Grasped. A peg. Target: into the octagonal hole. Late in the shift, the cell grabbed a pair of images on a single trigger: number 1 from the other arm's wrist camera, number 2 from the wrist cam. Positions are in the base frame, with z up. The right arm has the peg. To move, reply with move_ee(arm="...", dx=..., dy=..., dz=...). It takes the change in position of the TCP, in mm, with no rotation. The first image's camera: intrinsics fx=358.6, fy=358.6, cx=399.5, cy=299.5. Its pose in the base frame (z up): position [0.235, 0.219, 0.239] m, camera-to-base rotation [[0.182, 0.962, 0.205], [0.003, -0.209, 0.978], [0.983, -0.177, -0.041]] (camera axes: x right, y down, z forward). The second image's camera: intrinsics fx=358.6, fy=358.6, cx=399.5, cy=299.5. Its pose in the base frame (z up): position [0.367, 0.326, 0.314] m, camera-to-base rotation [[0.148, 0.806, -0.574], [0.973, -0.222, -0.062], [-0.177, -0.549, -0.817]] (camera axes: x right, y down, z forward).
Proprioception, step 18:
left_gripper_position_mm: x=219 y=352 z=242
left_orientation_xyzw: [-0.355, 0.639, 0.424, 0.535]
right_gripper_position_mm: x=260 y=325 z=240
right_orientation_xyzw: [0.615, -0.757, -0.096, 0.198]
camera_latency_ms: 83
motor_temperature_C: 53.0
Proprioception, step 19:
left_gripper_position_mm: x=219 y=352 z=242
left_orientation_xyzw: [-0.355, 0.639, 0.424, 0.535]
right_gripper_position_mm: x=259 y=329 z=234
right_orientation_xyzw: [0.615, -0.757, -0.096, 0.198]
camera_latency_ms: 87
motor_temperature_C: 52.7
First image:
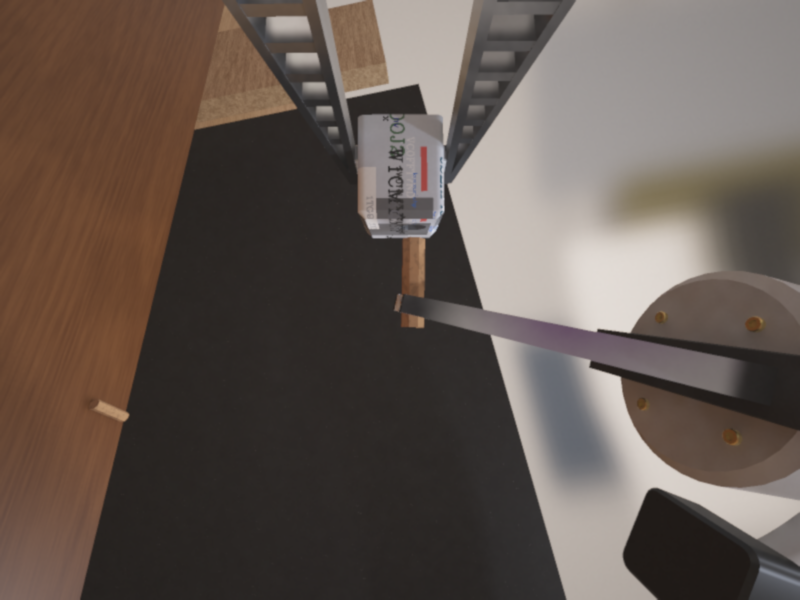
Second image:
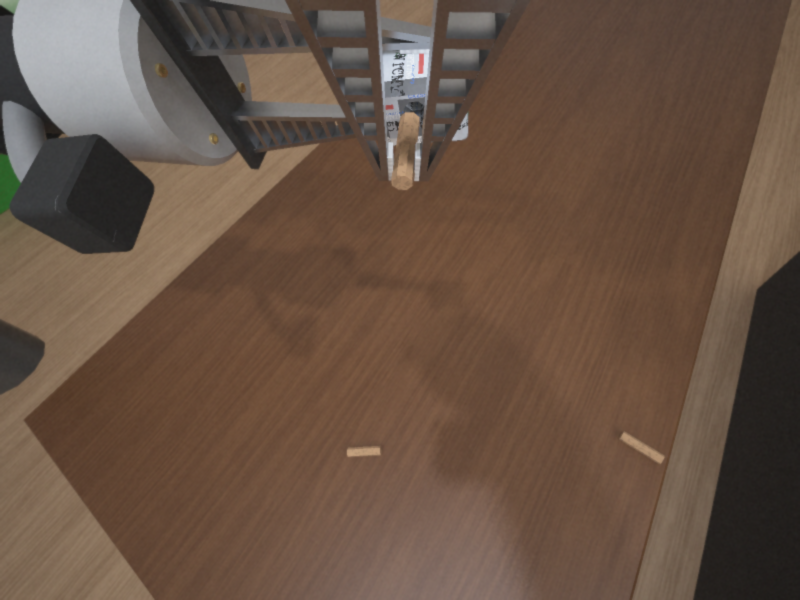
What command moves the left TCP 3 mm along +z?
move_ee(arm="left", dx=0, dy=0, dz=3)
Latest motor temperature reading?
52.7 C
